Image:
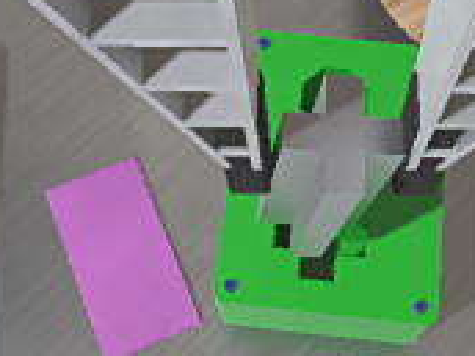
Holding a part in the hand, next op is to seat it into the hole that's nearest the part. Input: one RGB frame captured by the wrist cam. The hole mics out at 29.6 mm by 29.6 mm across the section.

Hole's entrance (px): (321, 234)
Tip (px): (305, 210)
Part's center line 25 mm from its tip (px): (319, 183)
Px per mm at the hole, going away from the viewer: 3.0
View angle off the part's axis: 17.8°
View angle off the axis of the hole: 17.0°
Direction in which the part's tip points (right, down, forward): [-0.12, 0.30, 0.94]

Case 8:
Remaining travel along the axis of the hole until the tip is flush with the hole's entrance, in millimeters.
Unclear at this size: probably 27 to 54 mm. A closer look would help.
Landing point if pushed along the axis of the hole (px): (302, 241)
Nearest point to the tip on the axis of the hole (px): (326, 202)

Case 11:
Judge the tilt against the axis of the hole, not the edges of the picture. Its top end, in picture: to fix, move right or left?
left

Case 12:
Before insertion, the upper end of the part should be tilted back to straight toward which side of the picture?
Left

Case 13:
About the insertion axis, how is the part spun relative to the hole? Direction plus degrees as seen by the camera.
CCW 5.5°

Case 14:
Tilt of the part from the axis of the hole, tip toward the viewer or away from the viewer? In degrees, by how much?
1.7° away

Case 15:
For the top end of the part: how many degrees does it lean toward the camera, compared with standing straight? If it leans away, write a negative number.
+1.7°

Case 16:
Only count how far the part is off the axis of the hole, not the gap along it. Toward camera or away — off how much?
3 mm toward the camera.

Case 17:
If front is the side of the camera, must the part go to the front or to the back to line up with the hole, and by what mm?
To the back, 3 mm.
